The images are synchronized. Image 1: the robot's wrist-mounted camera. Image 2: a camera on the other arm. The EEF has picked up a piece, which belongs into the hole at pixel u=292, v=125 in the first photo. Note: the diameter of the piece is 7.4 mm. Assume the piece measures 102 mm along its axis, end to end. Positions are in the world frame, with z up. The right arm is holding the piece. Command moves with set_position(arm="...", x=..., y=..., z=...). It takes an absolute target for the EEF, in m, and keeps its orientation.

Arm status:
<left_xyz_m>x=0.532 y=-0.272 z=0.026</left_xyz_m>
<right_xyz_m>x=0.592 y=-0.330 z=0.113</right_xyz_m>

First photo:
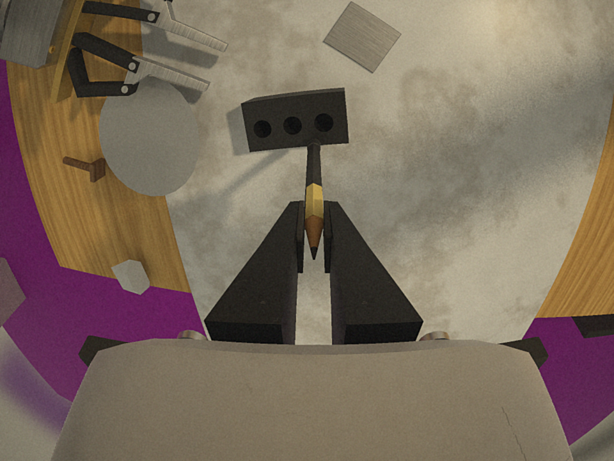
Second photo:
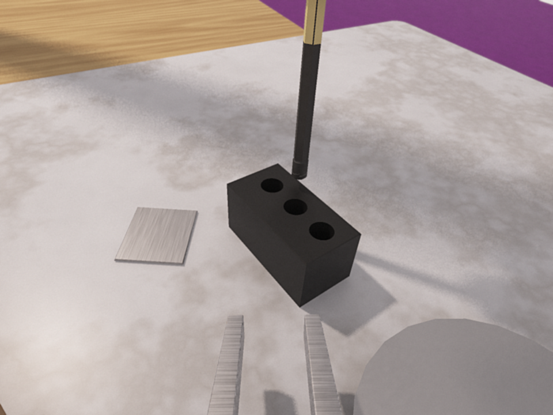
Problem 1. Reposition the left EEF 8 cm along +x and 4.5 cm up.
set_position(arm="left", x=0.612, y=-0.272, z=0.071)
